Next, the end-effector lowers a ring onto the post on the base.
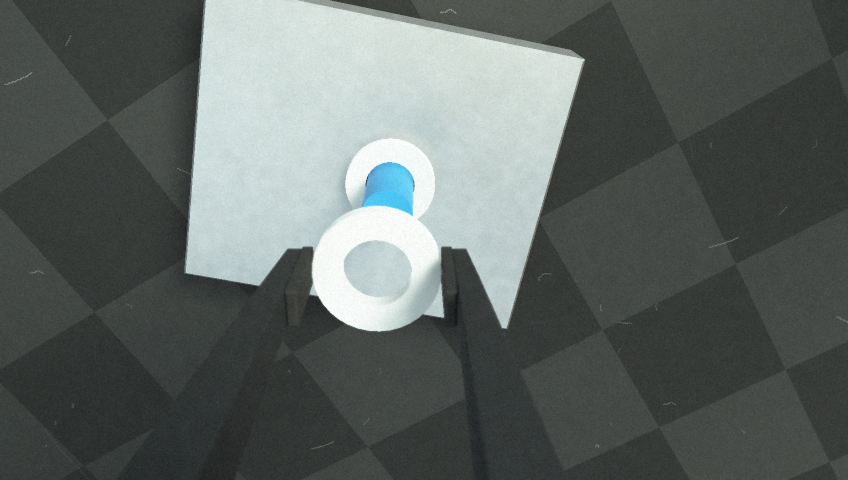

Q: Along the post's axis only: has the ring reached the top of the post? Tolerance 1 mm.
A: No
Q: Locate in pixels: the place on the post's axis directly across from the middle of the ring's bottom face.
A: (379, 279)
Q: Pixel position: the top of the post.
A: (386, 215)
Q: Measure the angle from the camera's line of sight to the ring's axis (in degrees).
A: 22
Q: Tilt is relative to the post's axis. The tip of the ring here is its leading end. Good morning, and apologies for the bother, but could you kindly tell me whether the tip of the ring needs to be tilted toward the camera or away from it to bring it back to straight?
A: Toward
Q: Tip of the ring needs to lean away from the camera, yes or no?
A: No
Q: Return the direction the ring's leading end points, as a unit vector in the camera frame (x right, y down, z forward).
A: [0.00, -0.34, 0.94]
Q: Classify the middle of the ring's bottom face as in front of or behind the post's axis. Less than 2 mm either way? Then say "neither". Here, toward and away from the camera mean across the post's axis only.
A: In front
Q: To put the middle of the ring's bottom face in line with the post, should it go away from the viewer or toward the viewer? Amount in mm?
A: 3 mm away
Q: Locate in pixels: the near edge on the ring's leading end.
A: (384, 206)
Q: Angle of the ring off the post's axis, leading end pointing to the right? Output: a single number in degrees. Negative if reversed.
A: 0
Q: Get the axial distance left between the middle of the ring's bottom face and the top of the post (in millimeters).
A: 41
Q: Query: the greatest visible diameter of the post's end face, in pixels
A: 52
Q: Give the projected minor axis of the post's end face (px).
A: 48
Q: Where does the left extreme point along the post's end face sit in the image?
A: (360, 212)
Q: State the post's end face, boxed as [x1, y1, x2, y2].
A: [360, 190, 412, 239]
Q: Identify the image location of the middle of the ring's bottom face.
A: (377, 265)
